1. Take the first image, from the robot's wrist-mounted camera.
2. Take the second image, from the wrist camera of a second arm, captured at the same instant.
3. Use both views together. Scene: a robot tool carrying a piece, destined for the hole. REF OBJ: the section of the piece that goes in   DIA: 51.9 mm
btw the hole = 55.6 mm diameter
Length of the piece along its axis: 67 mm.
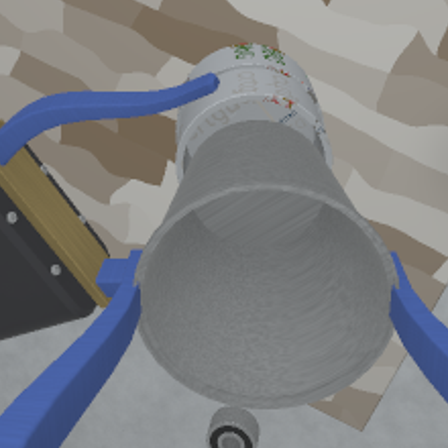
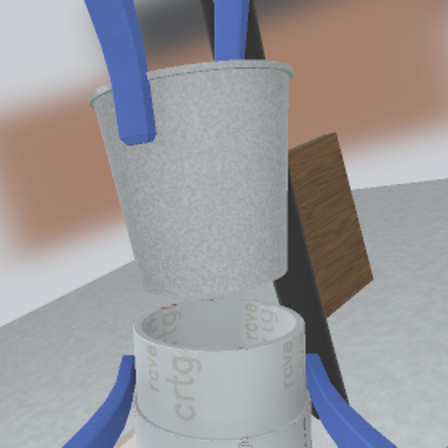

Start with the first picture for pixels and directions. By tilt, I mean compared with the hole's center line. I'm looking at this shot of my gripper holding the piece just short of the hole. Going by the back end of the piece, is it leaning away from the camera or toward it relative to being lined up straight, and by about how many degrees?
Toward the camera, 4°
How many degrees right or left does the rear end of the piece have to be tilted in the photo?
2° right.
